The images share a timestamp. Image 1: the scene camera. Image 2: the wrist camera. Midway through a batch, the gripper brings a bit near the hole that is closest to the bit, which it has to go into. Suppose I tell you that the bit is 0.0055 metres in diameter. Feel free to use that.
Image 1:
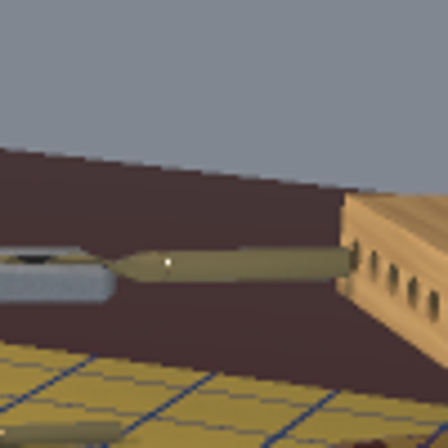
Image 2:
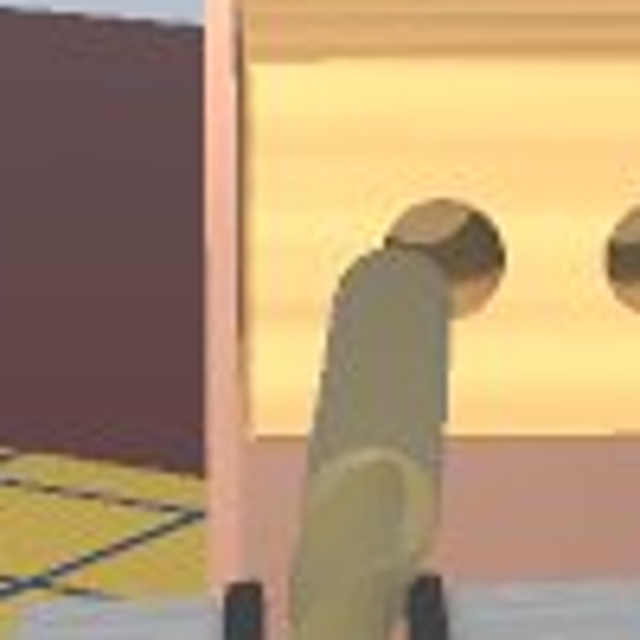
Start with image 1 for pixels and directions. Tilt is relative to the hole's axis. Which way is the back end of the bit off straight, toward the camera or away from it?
Away from the camera, by 5.0°.
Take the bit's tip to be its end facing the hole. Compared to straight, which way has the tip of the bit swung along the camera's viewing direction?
Toward the camera
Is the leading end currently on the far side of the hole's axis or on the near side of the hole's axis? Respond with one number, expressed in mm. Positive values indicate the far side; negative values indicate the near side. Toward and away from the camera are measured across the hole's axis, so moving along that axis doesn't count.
3
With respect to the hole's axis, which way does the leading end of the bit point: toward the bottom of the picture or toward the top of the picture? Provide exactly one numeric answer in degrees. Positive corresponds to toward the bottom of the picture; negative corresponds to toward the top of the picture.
-1.8
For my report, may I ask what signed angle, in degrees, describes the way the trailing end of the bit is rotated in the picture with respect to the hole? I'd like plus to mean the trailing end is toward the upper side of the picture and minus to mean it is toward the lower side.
-1.8°
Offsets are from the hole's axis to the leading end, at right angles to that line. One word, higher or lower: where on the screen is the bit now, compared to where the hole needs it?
lower
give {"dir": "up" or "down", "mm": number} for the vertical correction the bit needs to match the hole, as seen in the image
{"dir": "up", "mm": 1}
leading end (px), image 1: [349, 262]
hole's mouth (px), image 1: [355, 255]
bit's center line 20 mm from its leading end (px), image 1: [238, 265]
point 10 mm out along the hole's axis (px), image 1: [301, 254]
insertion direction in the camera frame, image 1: [0.98, 0.01, 0.18]
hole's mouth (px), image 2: [442, 260]
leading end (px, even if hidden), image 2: [393, 302]
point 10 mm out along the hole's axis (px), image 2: [456, 306]
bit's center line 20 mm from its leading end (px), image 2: [379, 425]
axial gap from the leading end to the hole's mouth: 0 mm
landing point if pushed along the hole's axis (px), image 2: [393, 301]
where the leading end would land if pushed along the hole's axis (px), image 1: [350, 262]
